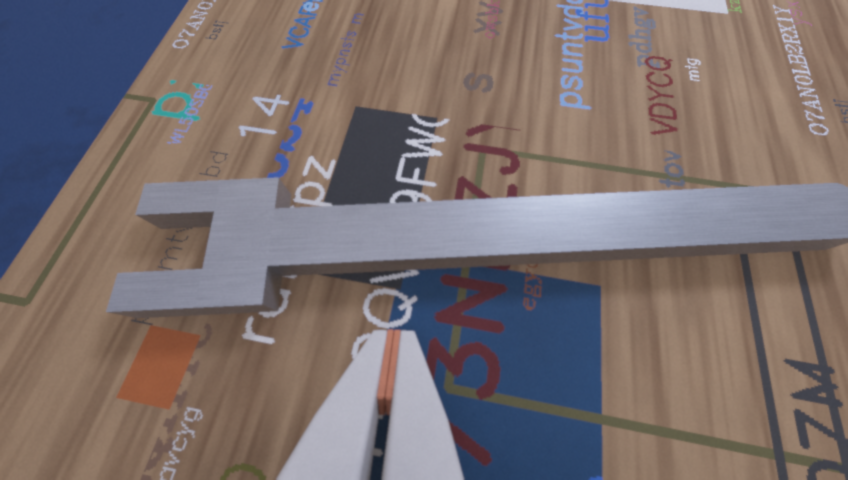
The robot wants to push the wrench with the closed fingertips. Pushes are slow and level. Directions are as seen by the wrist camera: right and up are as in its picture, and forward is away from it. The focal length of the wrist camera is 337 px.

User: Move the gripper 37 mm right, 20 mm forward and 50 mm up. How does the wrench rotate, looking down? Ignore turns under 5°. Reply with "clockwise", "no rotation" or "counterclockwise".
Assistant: no rotation
